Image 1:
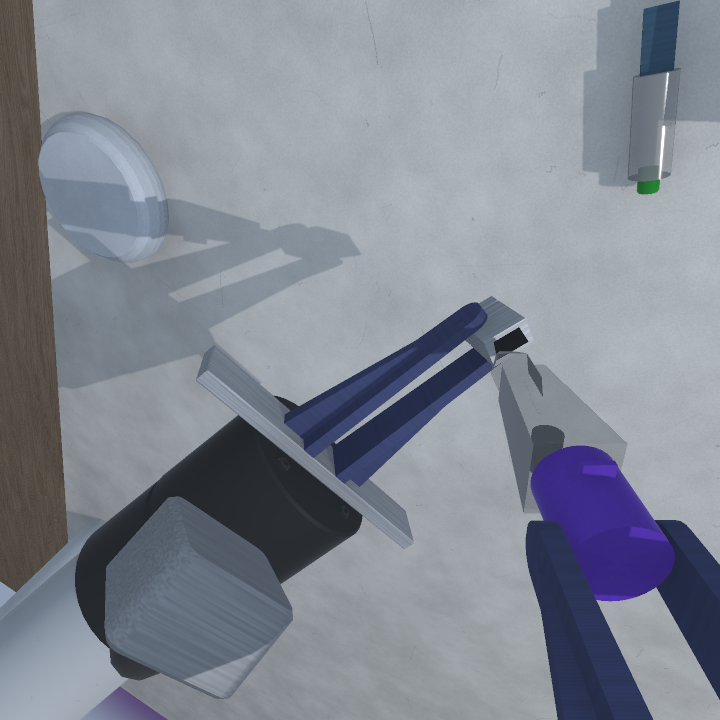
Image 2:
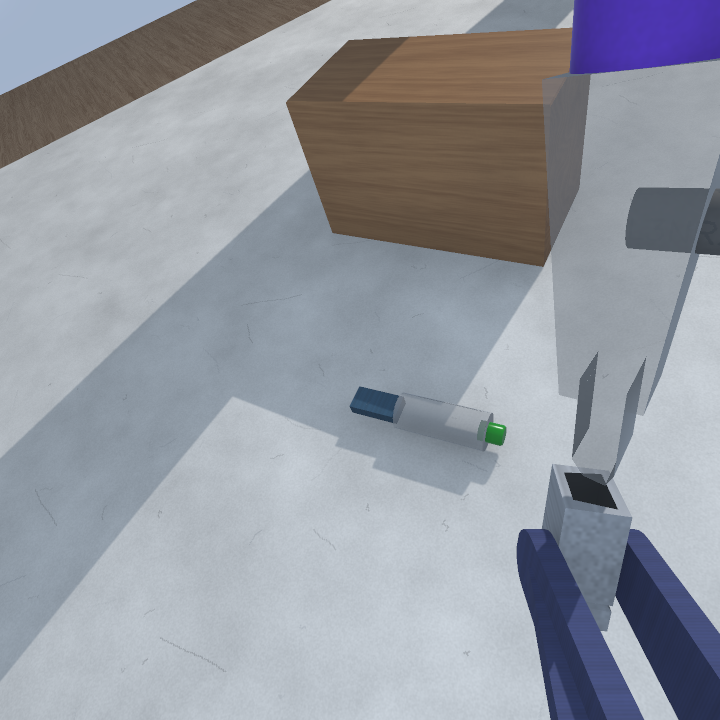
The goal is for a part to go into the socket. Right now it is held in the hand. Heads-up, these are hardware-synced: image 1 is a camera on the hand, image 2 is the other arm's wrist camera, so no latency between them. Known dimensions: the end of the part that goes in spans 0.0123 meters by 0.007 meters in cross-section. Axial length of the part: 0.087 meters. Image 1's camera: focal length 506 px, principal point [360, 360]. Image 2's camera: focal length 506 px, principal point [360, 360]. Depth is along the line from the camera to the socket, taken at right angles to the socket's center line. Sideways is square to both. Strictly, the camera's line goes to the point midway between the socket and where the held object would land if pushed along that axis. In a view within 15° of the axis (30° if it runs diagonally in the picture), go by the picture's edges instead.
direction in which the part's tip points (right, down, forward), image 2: [0.13, 0.86, 0.49]

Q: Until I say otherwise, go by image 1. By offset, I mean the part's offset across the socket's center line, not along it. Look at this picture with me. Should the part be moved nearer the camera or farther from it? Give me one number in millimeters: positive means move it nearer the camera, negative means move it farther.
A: -2.1 mm

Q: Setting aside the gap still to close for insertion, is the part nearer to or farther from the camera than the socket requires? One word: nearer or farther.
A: nearer
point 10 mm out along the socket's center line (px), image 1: [524, 354]
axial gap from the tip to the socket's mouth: 6.4 mm

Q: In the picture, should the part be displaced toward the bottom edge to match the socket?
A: No

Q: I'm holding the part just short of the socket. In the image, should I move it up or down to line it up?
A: up
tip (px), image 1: [506, 356]
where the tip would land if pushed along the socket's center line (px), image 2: [592, 501]
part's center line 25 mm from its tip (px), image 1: [527, 394]
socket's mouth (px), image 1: [509, 342]

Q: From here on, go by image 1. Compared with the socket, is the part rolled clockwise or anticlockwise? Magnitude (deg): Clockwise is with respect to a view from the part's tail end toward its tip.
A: clockwise, 26°
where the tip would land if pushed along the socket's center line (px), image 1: [497, 349]

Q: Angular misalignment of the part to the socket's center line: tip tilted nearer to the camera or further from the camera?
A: further

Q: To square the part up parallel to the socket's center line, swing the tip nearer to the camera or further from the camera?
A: nearer
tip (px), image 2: [598, 470]
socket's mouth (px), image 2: [588, 488]

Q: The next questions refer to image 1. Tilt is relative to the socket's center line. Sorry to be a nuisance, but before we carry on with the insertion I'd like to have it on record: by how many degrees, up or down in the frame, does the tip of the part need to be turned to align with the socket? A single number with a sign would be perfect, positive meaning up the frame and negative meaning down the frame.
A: -10°

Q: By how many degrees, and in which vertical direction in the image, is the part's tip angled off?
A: 10° up
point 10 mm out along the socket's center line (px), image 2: [597, 440]
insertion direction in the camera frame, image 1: [-0.23, -0.41, 0.88]

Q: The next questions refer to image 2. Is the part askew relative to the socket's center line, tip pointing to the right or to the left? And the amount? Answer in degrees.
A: right, 2°
